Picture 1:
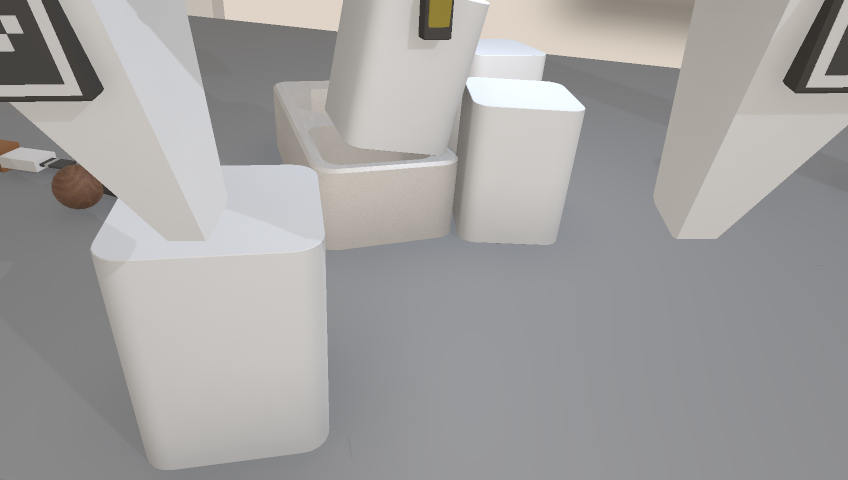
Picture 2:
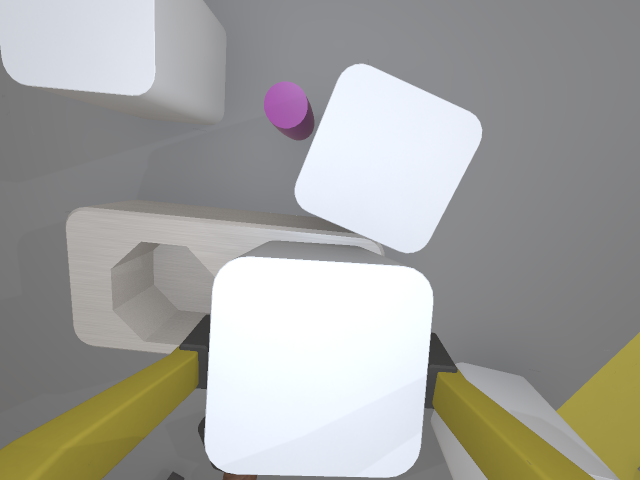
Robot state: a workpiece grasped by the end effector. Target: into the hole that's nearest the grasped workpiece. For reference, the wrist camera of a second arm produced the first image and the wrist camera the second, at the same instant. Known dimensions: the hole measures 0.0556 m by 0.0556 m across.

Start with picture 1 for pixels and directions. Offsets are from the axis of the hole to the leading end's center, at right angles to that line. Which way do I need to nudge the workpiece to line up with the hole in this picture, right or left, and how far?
Left, 8.2 mm

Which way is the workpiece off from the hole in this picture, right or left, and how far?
Right, 8.2 mm

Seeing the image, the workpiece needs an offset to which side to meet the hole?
The left

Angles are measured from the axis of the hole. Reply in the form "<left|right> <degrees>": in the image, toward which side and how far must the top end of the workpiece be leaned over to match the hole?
left 10.5

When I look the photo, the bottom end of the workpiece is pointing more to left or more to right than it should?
left

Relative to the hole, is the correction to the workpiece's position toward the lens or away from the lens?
Toward the lens

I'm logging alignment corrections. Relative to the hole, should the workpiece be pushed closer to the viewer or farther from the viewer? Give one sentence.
It should be pushed closer to the viewer.
